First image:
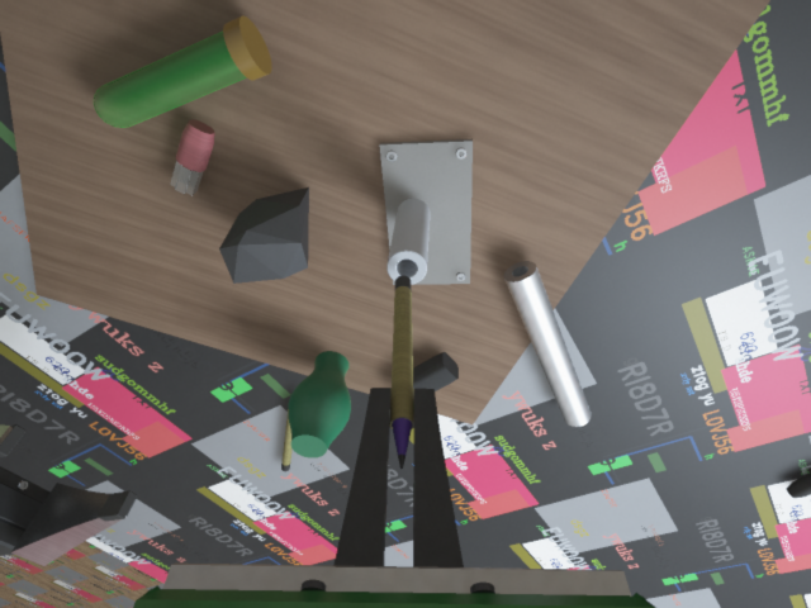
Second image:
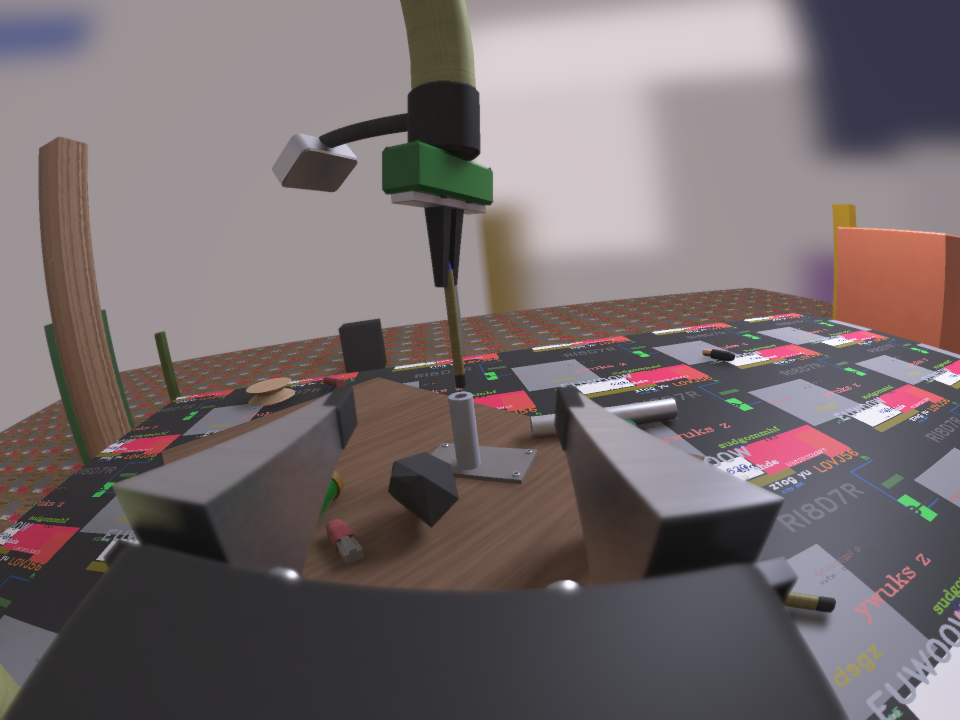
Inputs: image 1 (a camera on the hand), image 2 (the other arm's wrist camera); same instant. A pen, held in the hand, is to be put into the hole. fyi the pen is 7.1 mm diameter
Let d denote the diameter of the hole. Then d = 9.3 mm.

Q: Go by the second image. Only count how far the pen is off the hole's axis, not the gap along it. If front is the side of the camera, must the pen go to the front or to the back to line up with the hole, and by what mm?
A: To the back, 2.1 mm.

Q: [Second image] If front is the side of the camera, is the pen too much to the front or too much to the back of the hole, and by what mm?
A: Too much to the front, 2.1 mm.

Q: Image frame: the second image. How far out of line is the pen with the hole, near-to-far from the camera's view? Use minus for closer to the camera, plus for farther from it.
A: -2.1 mm

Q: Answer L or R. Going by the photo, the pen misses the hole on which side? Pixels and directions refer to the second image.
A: R

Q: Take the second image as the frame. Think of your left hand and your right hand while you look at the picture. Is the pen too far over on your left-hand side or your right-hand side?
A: It's too far over on the right-hand side.

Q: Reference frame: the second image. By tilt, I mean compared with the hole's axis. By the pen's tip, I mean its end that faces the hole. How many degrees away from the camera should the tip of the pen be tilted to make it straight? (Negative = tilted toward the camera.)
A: 4°

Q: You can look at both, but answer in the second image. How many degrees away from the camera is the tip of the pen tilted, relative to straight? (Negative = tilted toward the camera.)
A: -4°

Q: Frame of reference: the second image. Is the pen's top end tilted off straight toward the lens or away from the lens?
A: Away from the lens, 4 degrees.
